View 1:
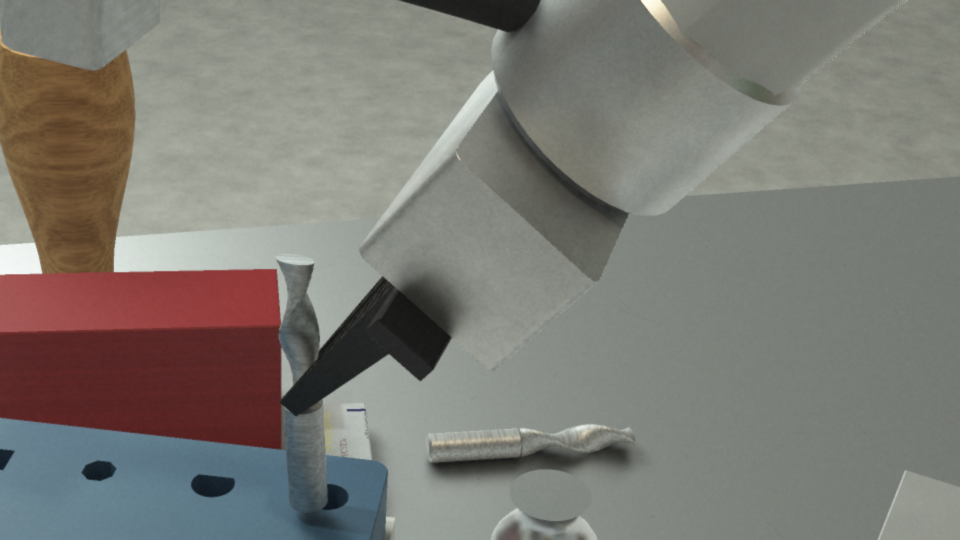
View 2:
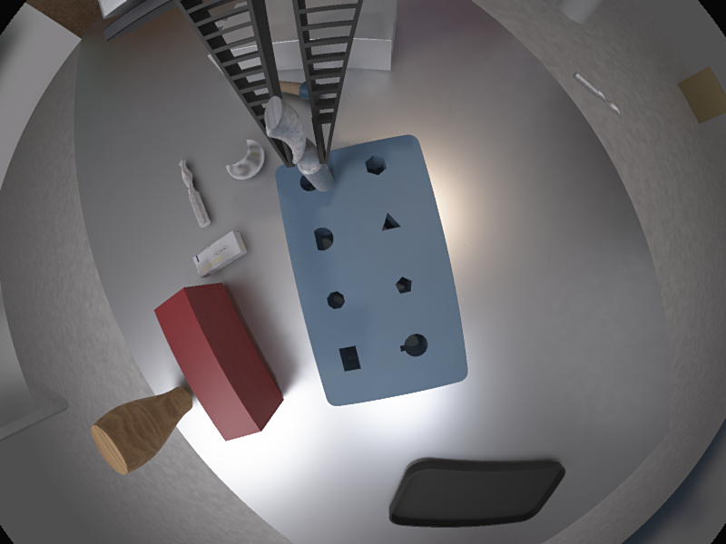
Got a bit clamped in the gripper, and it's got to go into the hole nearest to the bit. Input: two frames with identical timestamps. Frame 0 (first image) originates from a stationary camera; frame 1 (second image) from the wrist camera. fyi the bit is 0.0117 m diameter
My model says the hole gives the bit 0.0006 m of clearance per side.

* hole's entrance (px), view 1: x=327, y=496
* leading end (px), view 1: x=308, y=503
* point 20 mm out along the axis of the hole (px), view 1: x=328, y=444
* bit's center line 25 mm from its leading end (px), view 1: x=304, y=437
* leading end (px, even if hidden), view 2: x=324, y=182
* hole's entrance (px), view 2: x=310, y=181
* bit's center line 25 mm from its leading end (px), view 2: x=315, y=170
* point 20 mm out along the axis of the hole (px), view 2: x=301, y=170
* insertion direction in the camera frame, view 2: [0.06, -0.06, 1.00]
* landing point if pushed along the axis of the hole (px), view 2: x=325, y=184
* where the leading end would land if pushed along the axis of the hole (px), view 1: x=308, y=512

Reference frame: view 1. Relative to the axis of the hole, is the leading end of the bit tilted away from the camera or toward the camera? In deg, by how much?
0°

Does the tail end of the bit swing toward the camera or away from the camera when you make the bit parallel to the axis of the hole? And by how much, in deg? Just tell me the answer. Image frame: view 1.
0°

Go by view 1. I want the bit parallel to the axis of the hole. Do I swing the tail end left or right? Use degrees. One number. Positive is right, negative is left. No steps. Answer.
+3

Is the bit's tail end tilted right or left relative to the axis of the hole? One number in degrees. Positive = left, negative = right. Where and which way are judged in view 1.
+3

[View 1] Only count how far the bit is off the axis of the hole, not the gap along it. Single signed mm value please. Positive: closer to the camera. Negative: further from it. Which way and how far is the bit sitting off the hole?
8

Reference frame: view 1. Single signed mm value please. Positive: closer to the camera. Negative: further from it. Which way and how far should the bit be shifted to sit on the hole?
-8

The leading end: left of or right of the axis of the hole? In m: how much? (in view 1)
0.006 m left

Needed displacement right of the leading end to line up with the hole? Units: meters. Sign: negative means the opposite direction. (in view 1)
+0.006

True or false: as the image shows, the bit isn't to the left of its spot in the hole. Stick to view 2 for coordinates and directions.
True

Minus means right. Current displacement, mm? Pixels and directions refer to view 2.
-9 mm
